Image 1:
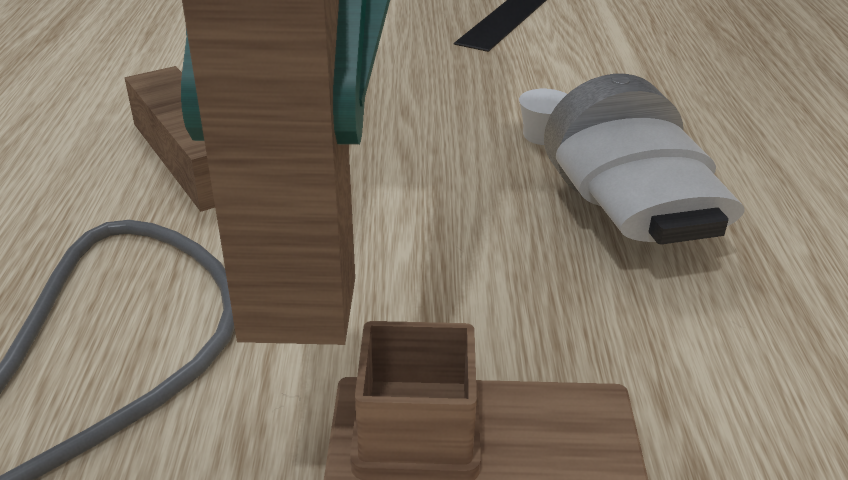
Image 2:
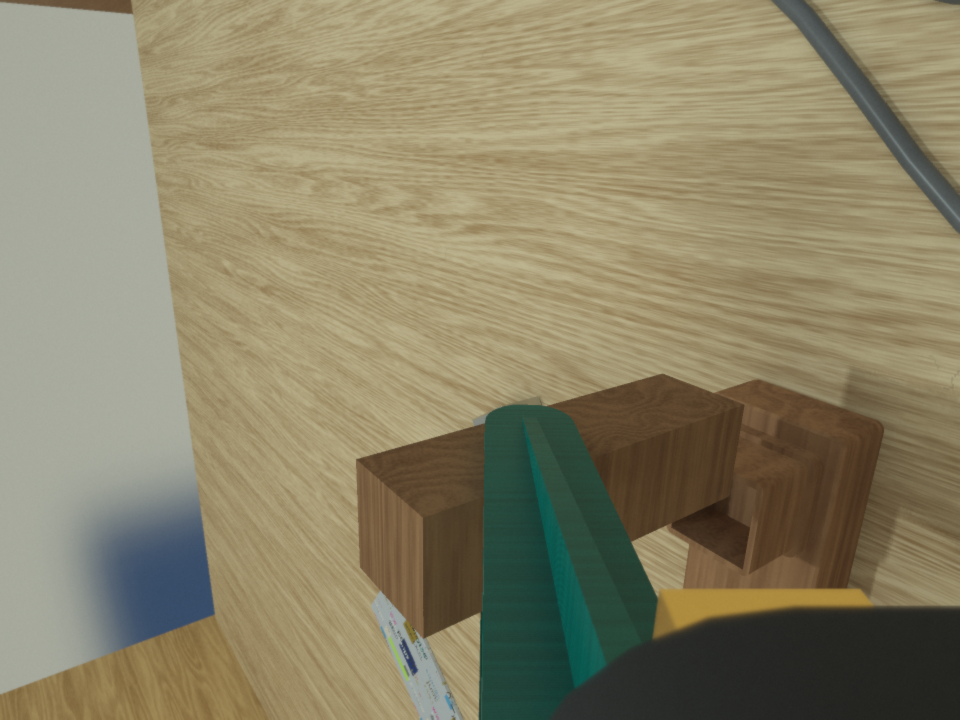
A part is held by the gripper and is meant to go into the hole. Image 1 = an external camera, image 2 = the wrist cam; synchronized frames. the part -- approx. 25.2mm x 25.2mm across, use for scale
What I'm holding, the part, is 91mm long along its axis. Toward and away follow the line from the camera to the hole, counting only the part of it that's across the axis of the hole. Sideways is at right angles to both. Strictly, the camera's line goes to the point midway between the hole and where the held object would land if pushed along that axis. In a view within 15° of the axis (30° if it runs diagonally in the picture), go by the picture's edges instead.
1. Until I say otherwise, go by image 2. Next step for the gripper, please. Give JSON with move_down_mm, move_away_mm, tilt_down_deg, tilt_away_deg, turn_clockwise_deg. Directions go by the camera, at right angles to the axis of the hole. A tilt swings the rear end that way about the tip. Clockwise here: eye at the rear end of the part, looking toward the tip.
{"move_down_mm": 20.5, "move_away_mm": 20.7, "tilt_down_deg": 0, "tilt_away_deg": 0, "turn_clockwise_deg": 0}

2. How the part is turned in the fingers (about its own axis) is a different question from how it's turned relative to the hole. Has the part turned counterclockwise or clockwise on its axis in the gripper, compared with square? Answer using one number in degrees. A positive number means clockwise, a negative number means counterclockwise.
0
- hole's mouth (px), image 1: (417, 360)
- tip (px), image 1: (299, 308)
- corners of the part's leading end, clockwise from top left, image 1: (257, 275), (355, 277), (345, 344), (236, 342)
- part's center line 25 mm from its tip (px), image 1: (290, 224)
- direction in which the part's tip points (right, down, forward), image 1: [-0.01, 0.81, 0.58]
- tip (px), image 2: (695, 432)
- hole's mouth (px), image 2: (711, 510)
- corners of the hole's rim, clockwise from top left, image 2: (680, 453), (756, 490), (742, 569), (671, 527)
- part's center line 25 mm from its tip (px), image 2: (629, 457)
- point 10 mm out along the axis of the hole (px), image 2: (688, 520)
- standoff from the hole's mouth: 14.9 mm
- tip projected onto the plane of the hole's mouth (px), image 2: (729, 420)
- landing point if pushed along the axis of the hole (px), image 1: (303, 353)
